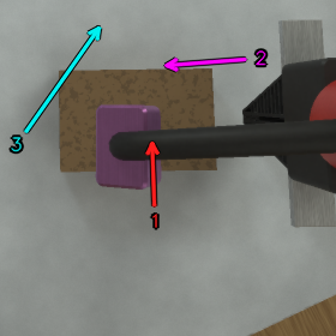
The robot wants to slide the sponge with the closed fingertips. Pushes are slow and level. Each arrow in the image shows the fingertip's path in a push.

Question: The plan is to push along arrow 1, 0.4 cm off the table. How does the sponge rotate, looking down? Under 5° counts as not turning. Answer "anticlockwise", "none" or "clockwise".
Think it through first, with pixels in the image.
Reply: The push goes from (154, 205) to (152, 143).
In the image, it goes mostly up.
The center of mass is at (134, 119).
The push's line passes right of the center of mass.
Pushing up, right of the center of mass, turns it counterclockwise.
Answer: anticlockwise
